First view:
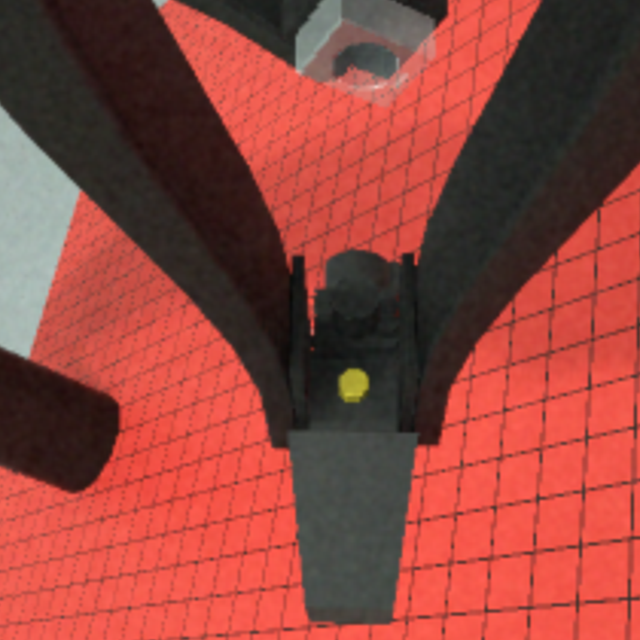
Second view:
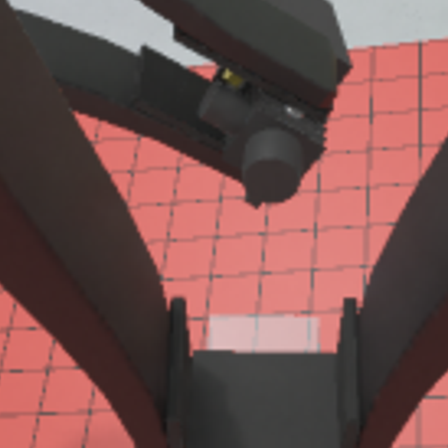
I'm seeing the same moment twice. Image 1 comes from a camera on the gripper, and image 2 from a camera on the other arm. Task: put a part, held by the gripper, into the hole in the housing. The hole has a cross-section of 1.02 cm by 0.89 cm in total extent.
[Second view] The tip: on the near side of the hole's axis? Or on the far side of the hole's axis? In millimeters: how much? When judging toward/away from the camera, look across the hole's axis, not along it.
1 mm to the near side
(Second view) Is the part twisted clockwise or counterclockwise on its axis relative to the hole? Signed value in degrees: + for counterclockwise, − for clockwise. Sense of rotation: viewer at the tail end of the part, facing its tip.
32
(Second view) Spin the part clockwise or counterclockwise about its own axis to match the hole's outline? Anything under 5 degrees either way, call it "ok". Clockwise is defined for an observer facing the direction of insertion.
Clockwise
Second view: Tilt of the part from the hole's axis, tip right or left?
Left
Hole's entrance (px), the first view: (365, 67)
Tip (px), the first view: (357, 264)
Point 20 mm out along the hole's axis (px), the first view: (367, 187)
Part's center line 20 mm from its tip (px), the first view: (354, 414)
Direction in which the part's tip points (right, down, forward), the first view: [0.03, -0.93, 0.36]
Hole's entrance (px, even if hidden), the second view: (263, 358)
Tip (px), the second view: (270, 181)
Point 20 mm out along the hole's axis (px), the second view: (264, 246)
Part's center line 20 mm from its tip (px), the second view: (278, 95)
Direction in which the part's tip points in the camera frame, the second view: [-0.07, 0.79, -0.61]
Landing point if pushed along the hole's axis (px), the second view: (270, 351)
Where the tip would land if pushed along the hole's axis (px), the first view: (354, 67)
